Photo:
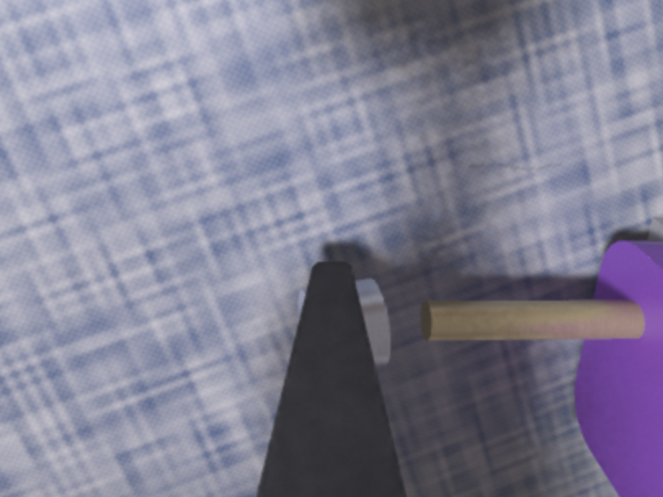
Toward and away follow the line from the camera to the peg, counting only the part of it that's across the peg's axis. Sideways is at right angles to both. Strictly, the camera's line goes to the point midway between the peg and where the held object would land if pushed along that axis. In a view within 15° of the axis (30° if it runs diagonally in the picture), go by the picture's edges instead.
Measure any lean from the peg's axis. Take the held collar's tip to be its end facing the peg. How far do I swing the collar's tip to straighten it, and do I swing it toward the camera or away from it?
2°, toward the camera

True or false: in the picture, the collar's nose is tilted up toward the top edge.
True

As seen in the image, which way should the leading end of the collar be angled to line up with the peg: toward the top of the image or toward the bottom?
bottom

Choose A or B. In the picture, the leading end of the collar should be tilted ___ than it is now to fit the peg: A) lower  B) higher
A
